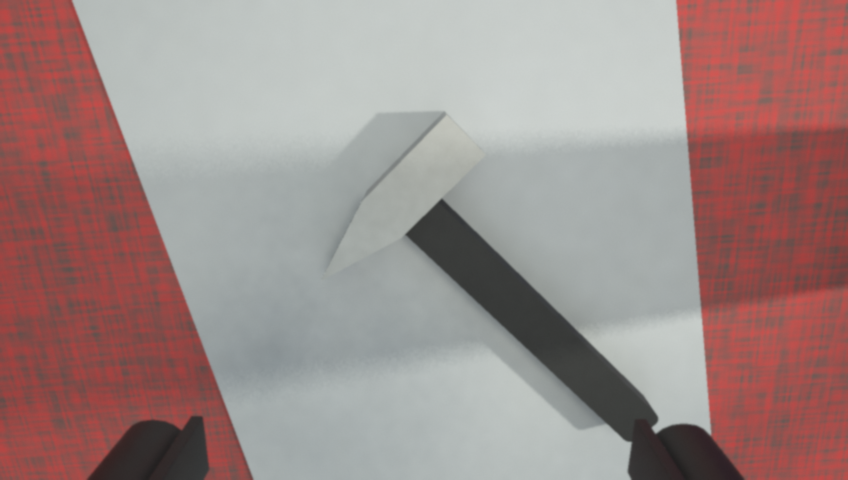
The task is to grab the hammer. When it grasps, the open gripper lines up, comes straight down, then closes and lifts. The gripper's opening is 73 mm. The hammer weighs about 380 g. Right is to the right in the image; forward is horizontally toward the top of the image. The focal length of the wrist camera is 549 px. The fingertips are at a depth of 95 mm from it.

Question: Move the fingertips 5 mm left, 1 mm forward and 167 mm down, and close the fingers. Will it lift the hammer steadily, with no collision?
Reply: Yes.

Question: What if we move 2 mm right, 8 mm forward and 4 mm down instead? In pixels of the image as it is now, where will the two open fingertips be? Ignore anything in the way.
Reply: [220, 389] and [634, 392]
